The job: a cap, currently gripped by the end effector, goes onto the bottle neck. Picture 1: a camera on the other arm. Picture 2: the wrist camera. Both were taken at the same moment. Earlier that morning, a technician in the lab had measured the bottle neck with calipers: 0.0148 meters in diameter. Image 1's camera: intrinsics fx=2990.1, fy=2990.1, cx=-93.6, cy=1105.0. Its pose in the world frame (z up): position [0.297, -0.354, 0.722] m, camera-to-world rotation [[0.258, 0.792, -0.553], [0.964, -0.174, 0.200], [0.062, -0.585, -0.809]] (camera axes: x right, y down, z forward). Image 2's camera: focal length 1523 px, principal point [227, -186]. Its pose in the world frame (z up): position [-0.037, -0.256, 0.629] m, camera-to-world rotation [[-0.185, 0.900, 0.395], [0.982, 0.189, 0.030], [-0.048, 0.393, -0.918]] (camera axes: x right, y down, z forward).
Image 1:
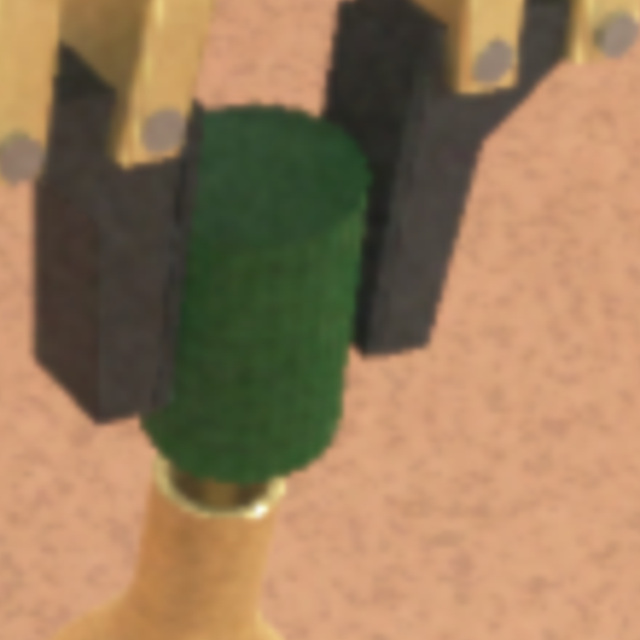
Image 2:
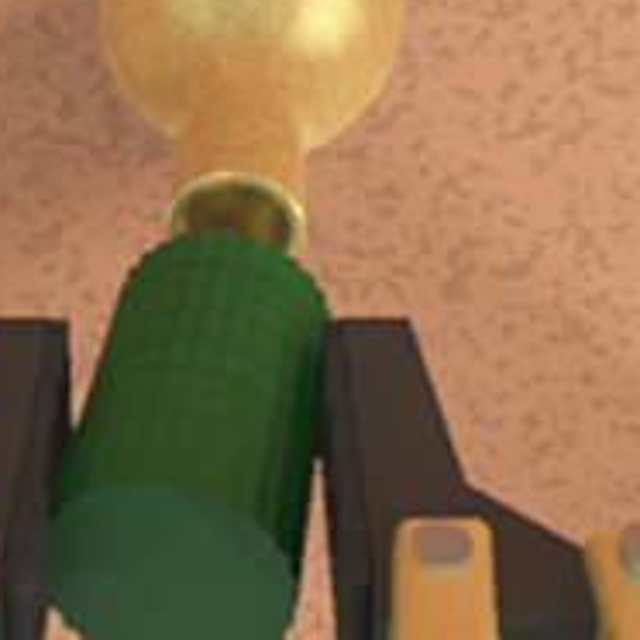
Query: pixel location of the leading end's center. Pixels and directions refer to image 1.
[239, 412]
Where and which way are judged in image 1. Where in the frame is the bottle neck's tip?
[218, 471]
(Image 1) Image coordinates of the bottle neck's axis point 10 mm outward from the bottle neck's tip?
[232, 401]
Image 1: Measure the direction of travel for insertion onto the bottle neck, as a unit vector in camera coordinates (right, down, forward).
[-0.06, 0.58, 0.81]
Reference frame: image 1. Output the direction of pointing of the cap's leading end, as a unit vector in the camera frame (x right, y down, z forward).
[0.04, 0.56, 0.83]
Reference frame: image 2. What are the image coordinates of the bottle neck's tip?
[235, 231]
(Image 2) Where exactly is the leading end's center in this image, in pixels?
[225, 318]
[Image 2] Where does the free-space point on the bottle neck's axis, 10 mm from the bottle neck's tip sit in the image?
[231, 295]
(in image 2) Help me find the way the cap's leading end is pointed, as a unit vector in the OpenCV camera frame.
[0.15, -0.38, 0.91]
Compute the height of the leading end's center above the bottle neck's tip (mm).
11
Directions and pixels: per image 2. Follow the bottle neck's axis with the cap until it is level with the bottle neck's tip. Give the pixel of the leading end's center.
[230, 249]
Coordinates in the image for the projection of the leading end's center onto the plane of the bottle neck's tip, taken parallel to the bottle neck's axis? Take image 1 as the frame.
[225, 486]
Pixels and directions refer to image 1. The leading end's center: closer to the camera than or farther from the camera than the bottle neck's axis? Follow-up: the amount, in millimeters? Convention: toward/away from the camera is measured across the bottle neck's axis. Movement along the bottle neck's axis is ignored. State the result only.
2 mm closer
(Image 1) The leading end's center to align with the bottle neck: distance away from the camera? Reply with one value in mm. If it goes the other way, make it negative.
2
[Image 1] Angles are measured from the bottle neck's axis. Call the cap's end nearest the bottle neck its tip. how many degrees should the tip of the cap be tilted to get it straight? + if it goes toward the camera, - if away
+3°
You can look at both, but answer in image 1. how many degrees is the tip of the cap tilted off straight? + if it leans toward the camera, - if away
-3°
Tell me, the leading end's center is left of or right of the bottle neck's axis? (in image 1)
Right
